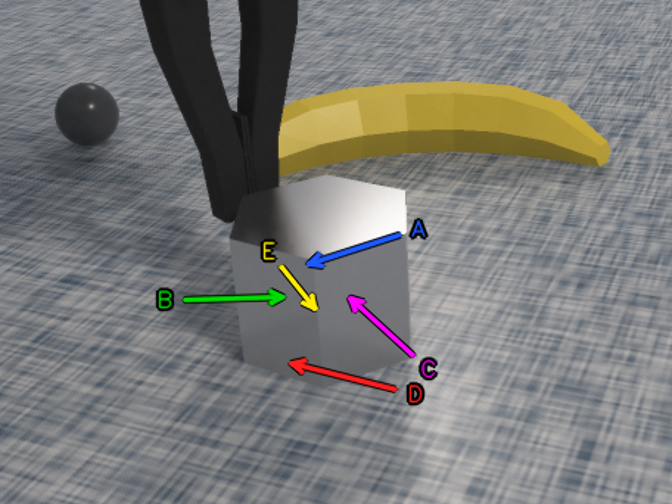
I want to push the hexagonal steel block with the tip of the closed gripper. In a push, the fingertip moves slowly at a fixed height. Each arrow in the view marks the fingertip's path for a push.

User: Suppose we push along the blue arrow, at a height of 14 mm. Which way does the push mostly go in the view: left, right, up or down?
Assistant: left

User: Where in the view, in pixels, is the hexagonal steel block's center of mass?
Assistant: (325, 276)

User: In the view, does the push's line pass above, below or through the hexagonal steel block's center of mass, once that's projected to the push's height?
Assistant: Above it

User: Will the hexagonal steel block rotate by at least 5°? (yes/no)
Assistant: yes
